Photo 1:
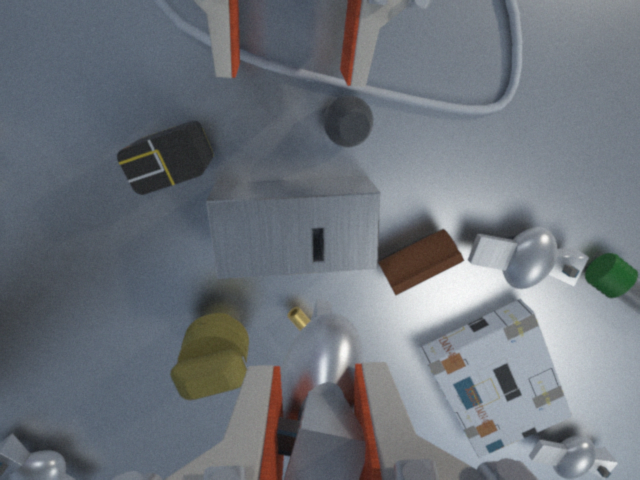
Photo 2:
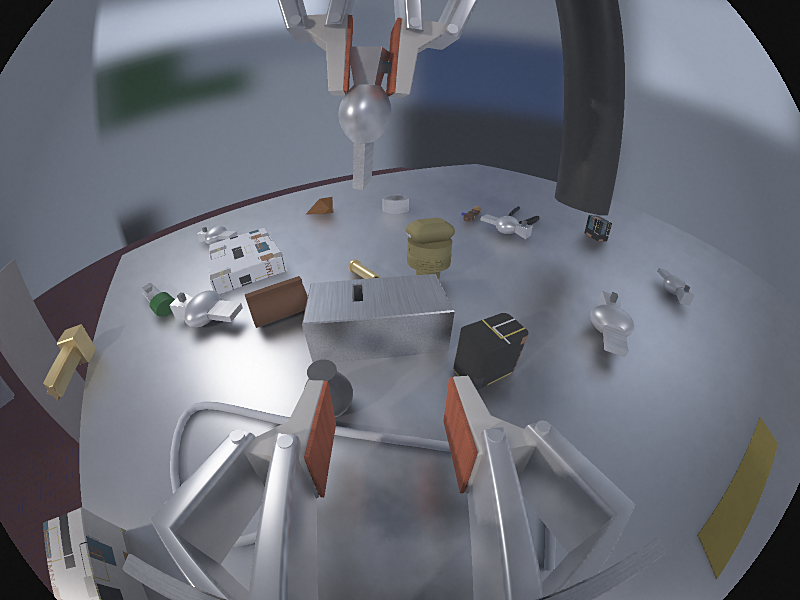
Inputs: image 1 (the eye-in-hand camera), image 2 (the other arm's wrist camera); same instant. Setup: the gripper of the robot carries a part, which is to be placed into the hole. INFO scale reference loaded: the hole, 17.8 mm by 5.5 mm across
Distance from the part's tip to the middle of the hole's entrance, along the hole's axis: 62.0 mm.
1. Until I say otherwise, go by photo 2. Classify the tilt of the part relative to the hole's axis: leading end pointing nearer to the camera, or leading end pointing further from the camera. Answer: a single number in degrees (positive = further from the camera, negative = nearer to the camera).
8

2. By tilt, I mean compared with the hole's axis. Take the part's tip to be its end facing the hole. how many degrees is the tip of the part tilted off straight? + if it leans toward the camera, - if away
-8°

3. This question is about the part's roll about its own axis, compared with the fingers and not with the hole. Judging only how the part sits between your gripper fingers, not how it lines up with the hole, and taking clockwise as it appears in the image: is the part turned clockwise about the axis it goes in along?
Yes

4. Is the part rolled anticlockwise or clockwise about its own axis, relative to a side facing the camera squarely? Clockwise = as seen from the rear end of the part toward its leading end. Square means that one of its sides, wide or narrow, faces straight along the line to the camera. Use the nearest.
clockwise

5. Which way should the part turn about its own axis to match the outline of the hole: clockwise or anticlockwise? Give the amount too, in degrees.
anticlockwise, 17 degrees

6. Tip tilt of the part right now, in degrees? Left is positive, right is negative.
+4°

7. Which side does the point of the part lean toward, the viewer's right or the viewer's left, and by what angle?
The viewer's left, 4°
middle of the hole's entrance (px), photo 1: (318, 245)
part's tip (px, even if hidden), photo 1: (317, 321)
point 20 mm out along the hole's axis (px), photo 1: (322, 264)
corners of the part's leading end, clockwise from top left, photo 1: (316, 298), (330, 301), (318, 343), (305, 340)
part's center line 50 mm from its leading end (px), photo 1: (320, 421)
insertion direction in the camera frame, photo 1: [-0.10, -0.40, 0.91]
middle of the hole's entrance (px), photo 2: (357, 292)
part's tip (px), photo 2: (362, 184)
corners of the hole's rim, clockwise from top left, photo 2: (353, 284), (362, 283), (363, 300), (353, 301)
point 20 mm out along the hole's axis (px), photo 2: (355, 261)
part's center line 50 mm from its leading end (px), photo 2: (368, 81)
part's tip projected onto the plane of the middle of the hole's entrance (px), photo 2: (368, 290)
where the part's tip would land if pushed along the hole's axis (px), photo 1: (305, 247)

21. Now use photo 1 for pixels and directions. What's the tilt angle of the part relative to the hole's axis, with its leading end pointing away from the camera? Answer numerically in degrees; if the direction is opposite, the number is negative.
9

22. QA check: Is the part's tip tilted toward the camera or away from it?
The tip is tilted 9° away from the camera.

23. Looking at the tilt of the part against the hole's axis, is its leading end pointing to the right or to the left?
right
